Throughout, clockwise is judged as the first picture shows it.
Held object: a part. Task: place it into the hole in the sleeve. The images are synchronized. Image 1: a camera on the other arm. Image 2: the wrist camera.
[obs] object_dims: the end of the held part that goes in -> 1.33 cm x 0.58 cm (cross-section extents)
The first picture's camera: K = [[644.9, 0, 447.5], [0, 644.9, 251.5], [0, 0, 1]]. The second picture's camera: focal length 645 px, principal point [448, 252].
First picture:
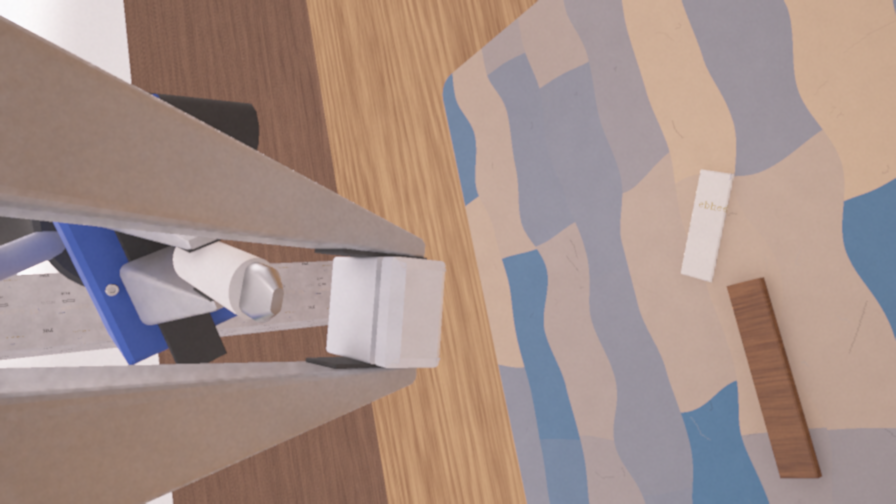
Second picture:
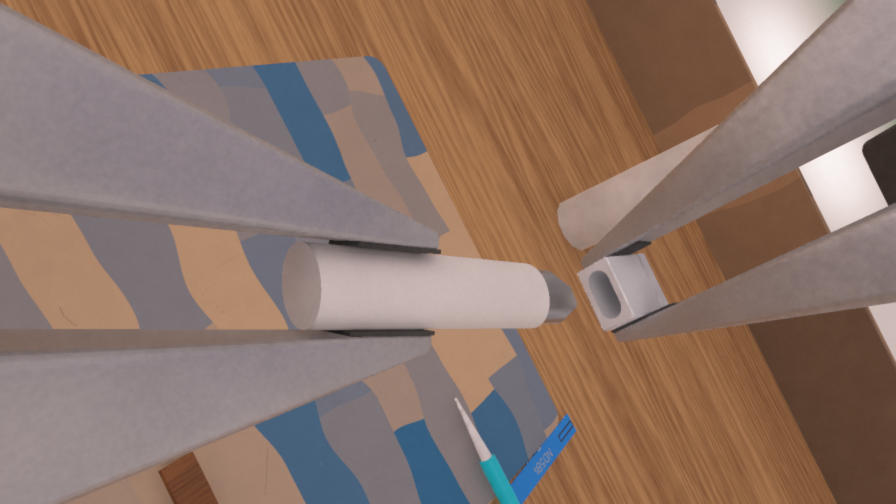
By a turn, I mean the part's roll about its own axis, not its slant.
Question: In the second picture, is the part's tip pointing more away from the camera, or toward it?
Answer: away
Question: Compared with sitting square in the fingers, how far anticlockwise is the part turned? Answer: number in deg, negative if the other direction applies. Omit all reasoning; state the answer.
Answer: -31.3
